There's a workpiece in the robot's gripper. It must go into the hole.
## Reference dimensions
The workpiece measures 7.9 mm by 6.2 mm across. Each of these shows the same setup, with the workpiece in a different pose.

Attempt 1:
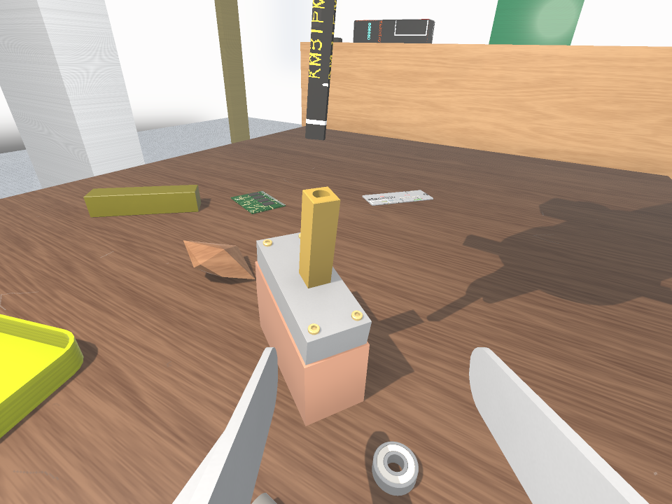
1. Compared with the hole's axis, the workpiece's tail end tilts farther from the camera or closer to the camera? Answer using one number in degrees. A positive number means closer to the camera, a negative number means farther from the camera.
-9

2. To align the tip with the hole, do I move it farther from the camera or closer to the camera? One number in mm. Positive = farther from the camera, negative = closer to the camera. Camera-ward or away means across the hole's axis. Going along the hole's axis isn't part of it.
+9

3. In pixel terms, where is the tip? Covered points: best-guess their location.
[315, 138]

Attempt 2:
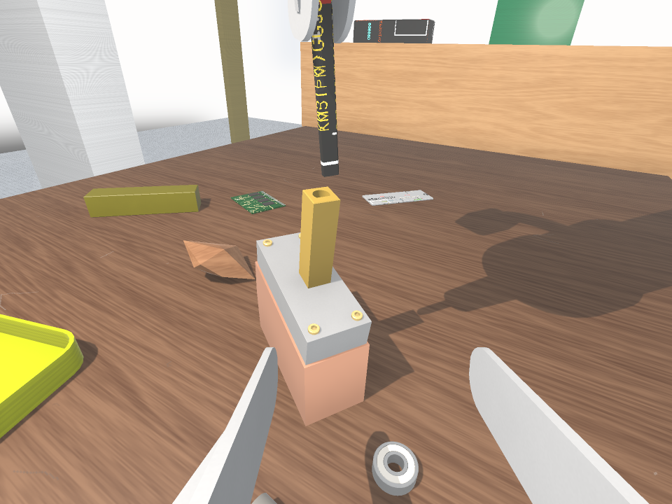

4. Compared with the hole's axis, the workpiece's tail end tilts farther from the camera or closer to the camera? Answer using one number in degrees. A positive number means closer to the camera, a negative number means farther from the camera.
+5

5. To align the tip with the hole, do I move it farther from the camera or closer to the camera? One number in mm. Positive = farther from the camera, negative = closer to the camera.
-3

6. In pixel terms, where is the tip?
[330, 173]

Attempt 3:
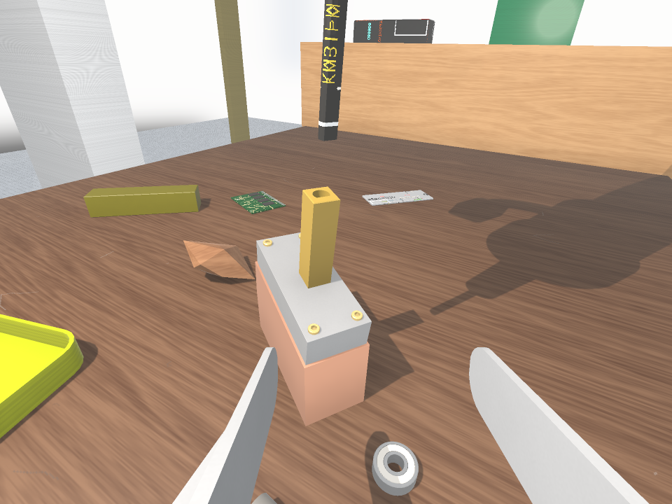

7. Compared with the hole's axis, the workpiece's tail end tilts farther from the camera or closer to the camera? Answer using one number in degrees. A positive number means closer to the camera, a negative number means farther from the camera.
-5

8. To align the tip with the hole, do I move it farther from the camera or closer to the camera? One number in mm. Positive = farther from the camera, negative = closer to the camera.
+1

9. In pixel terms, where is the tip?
[327, 138]

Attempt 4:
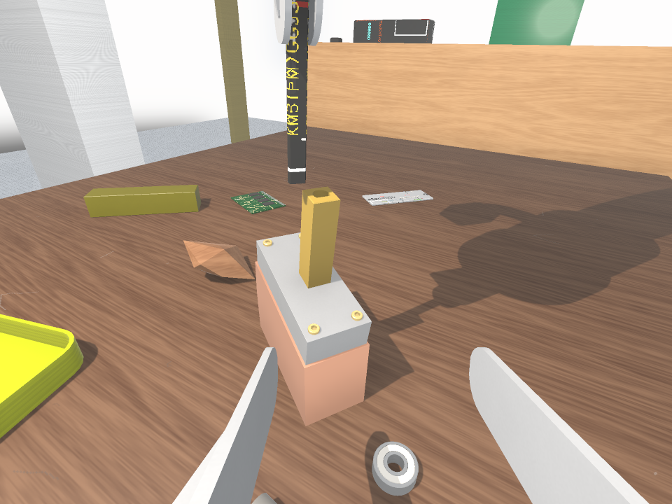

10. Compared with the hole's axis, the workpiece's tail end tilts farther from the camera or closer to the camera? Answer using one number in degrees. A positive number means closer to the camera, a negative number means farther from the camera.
-3

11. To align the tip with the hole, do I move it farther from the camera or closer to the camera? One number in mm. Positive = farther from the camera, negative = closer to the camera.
+2

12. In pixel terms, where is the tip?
[296, 181]

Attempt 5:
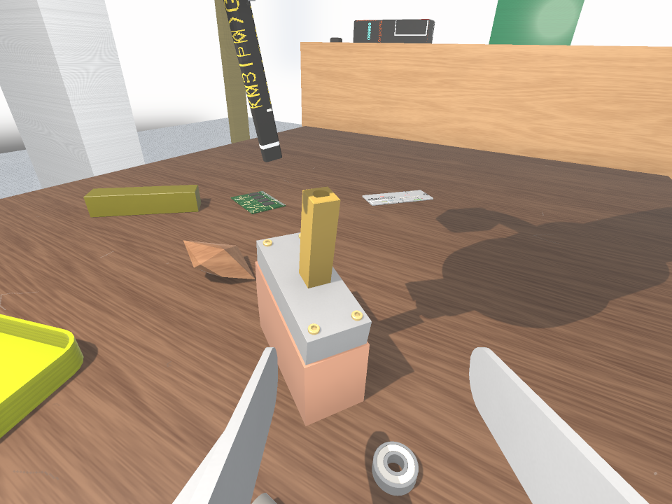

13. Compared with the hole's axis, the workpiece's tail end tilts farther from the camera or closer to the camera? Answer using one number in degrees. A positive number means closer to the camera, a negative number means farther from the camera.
+4

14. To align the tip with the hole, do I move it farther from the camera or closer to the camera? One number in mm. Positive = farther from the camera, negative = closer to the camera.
+7

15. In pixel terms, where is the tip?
[272, 158]

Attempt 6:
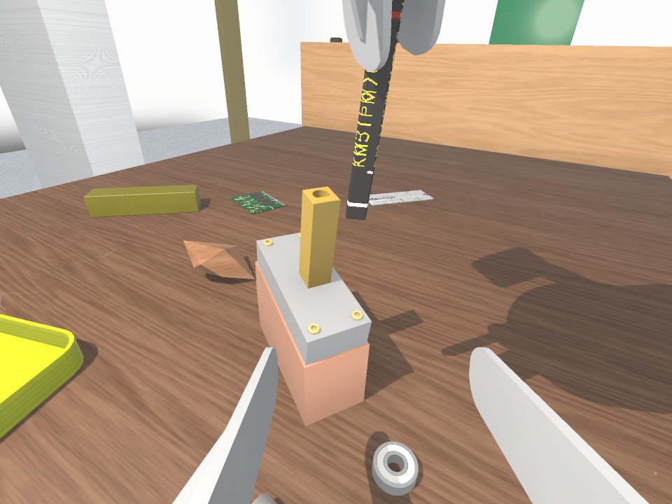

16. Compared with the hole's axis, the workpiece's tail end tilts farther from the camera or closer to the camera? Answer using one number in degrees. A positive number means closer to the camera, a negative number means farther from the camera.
0

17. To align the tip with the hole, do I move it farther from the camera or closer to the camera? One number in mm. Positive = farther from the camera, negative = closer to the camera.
+29

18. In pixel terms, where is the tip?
[355, 216]

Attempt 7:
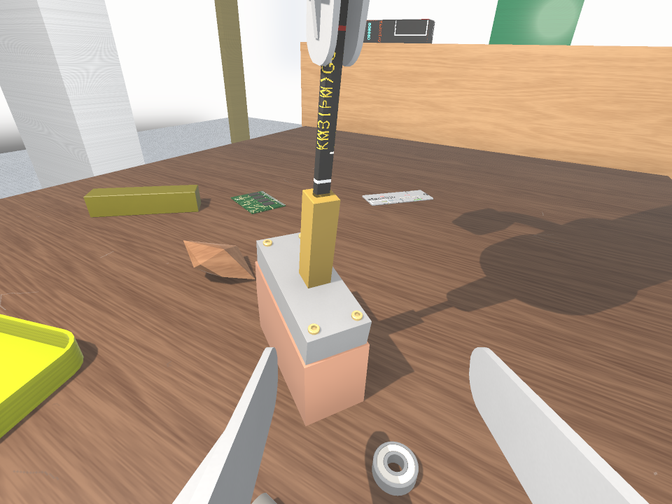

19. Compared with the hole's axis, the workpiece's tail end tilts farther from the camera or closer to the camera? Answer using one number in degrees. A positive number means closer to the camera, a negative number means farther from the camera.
0

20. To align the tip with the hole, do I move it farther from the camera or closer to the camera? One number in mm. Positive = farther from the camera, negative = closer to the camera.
0

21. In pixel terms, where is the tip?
[321, 191]

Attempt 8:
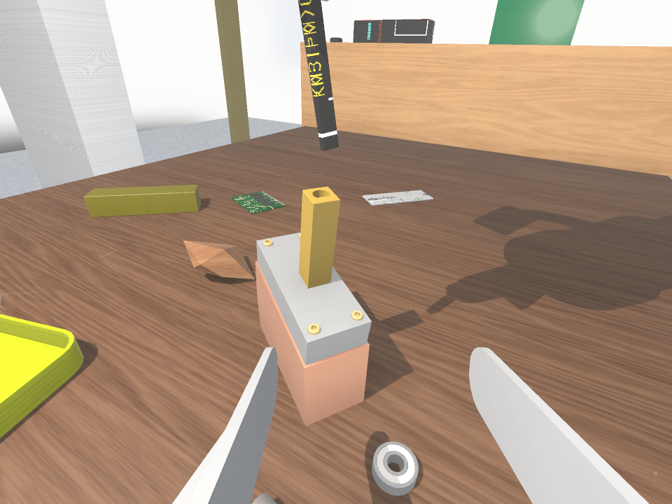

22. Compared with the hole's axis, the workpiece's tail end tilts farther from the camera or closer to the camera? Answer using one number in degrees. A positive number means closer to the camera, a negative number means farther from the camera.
-4

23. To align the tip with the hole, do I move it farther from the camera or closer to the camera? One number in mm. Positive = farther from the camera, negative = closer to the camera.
-1

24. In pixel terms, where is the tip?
[329, 147]
